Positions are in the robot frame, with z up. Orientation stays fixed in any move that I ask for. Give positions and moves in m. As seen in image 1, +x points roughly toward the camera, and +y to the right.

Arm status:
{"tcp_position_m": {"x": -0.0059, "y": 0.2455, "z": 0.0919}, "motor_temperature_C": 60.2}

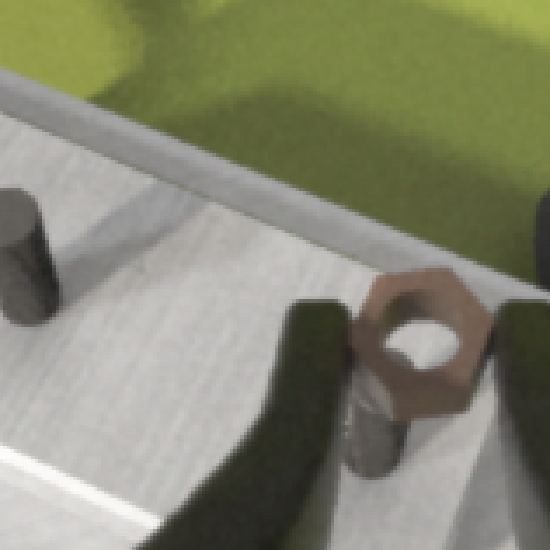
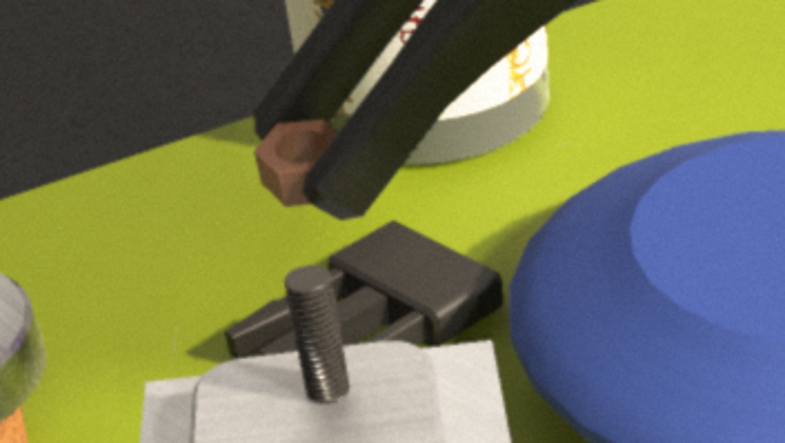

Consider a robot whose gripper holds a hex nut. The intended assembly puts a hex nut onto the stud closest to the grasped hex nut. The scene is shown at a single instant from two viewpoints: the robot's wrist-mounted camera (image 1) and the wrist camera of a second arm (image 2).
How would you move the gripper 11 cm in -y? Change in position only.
{"x": 0.0000, "y": -0.1100, "z": 0.0000}
